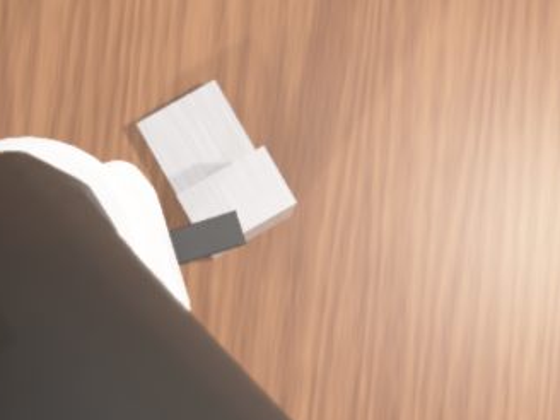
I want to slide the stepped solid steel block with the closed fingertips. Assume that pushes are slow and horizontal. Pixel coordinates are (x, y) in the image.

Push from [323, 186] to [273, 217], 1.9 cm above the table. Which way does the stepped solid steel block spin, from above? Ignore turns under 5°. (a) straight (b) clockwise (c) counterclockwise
b
